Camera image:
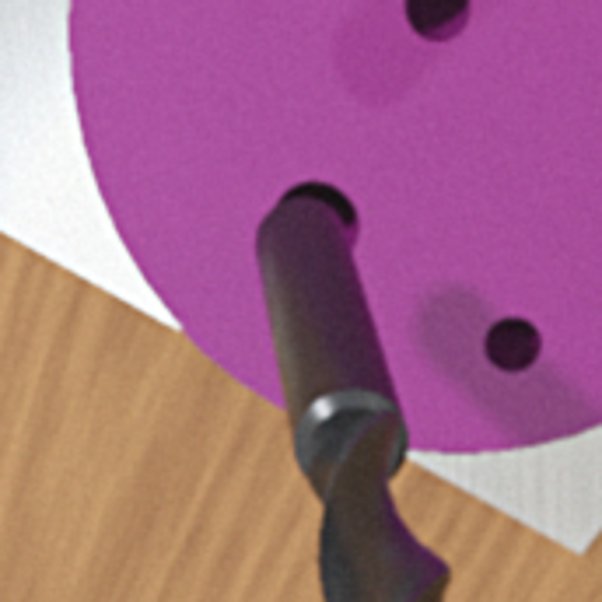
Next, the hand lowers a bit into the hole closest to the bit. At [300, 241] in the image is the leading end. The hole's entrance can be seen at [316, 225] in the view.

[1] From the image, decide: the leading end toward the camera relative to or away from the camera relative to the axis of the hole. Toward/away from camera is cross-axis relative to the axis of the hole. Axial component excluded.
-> Toward
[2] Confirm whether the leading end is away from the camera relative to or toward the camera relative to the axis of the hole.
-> Toward
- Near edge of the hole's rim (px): [326, 182]
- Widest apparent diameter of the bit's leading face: 75 px
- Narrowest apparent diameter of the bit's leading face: 74 px
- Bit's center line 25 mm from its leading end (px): [319, 315]
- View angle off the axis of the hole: 21 degrees
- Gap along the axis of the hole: 32 mm
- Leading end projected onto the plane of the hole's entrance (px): [320, 163]
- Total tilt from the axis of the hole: 11 degrees
